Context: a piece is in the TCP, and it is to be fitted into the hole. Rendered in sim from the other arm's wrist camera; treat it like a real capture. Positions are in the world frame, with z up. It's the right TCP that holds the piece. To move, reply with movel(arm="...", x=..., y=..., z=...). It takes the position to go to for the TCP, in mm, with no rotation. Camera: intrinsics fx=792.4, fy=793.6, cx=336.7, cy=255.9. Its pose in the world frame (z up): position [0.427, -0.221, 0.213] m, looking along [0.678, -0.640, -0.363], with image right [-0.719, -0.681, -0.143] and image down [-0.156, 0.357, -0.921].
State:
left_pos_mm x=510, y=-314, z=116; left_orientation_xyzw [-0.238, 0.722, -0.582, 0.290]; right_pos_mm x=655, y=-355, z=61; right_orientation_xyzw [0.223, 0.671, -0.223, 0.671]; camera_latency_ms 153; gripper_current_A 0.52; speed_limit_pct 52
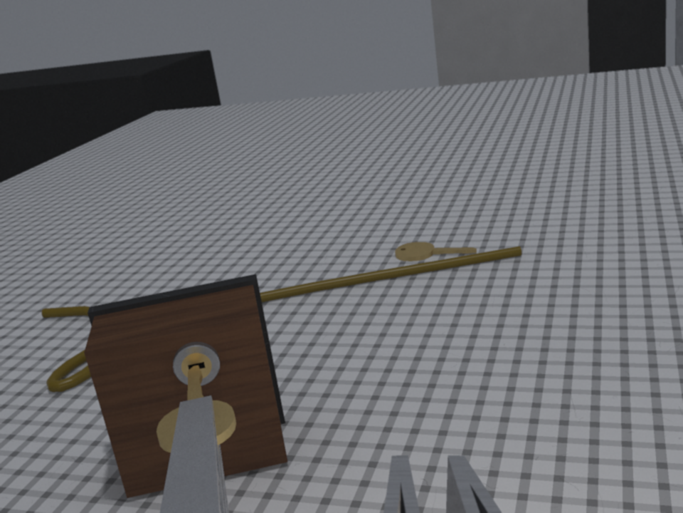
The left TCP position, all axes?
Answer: x=510, y=-314, z=116
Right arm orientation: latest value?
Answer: [0.223, 0.671, -0.223, 0.671]
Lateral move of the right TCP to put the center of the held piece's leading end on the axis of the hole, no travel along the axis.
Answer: movel(arm="right", x=655, y=-355, z=61)
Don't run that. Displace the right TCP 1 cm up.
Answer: movel(arm="right", x=655, y=-355, z=71)
